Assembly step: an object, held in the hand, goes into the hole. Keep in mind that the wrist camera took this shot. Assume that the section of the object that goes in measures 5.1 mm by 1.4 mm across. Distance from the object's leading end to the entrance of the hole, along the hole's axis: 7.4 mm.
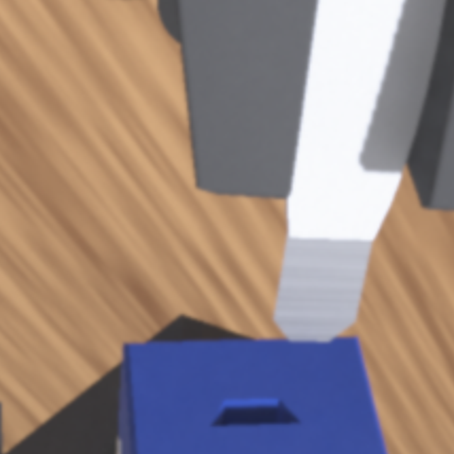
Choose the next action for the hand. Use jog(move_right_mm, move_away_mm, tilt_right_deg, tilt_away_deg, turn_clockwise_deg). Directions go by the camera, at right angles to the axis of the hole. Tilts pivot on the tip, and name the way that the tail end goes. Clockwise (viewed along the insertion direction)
jog(-2.6, -1.0, 0, -5, -3)

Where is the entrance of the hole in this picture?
(254, 411)

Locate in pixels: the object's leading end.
(308, 336)

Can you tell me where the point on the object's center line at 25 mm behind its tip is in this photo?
(370, 6)

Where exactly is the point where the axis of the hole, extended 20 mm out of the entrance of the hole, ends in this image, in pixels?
(286, 201)

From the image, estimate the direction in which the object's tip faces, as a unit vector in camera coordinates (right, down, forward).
[-0.06, 0.84, 0.53]

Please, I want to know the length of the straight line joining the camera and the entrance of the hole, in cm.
9.1 cm

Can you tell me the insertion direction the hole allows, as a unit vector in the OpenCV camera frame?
[-0.03, 0.80, 0.60]

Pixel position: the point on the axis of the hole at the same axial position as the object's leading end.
(264, 340)

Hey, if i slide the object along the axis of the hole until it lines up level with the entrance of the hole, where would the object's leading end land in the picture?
(295, 407)
